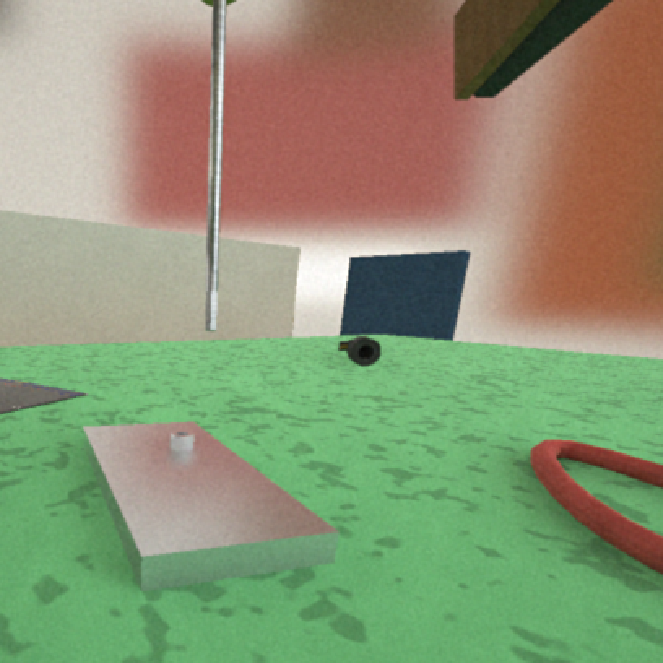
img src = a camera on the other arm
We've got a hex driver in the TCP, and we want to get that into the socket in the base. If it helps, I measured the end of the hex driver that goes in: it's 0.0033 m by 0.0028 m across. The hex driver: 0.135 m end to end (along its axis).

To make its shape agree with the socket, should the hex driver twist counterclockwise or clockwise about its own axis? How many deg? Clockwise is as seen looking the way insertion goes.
Hard to tell from this view: probably between 49 degrees clockwise and 12 degrees counterclockwise. I'd look again from closer, or from another side.

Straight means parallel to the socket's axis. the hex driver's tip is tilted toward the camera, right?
yes

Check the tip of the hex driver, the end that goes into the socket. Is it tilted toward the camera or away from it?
Toward the camera

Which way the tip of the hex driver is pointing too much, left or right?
It points too much to the right.

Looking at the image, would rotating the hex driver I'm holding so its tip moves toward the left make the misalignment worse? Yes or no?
No

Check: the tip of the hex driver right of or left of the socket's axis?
Right

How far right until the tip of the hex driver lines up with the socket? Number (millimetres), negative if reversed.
-6.2

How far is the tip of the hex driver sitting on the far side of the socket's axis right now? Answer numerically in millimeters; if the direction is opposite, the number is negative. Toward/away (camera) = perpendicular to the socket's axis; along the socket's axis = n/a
2.4

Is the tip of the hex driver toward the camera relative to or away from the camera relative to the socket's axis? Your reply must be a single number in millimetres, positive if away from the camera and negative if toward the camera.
2.4

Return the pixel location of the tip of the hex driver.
(210, 331)

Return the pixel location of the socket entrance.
(182, 433)

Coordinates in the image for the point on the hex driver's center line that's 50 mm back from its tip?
(216, 122)

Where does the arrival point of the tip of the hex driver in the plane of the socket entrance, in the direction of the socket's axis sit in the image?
(204, 432)

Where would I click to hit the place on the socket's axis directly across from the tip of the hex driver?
(186, 330)

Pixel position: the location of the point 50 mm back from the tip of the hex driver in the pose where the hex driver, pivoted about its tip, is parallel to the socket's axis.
(222, 113)
